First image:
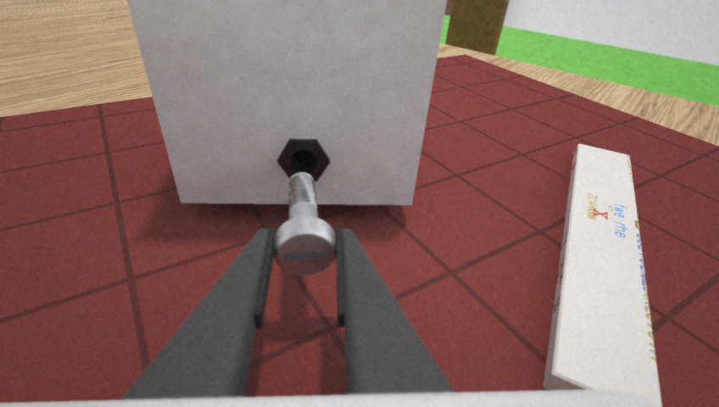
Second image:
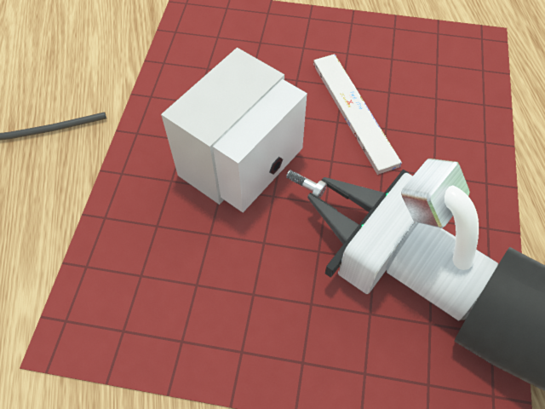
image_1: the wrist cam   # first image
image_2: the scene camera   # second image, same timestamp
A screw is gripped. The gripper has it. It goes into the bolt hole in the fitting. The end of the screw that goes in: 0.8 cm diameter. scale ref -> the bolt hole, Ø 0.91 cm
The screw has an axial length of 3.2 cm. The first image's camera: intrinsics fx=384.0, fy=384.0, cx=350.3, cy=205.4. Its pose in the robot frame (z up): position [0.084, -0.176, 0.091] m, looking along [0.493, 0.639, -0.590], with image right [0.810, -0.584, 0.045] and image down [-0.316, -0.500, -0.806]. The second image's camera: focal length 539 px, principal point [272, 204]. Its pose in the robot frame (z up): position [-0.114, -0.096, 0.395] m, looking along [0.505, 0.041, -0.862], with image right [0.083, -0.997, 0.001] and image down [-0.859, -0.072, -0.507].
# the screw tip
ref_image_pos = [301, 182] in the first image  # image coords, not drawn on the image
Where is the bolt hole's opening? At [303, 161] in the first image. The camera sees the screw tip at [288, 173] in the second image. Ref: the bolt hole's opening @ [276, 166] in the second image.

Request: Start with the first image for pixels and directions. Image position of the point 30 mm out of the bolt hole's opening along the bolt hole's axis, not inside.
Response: [297, 217]
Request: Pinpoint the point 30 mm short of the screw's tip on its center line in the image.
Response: [305, 249]
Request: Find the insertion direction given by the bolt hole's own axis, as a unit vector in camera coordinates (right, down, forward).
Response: [-0.05, -0.59, 0.80]
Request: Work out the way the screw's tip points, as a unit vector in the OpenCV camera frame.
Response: [-0.13, -0.59, 0.80]
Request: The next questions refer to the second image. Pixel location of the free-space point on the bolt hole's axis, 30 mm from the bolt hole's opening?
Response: [306, 184]
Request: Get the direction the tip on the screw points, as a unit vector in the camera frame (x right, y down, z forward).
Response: [-0.84, -0.47, 0.28]
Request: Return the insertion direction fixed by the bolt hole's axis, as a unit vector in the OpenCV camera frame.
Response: [-0.79, -0.53, 0.31]
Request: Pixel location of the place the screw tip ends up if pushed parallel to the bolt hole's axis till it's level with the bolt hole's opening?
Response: [276, 166]
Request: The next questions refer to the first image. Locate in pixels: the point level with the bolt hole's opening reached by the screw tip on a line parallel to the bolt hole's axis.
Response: [303, 162]
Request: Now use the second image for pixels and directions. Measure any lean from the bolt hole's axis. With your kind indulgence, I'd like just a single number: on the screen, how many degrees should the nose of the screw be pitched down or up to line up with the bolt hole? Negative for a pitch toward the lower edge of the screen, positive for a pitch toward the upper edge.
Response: +4.5°
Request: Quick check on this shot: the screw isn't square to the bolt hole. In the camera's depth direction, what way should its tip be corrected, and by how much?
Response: Away from the camera, 2.3°
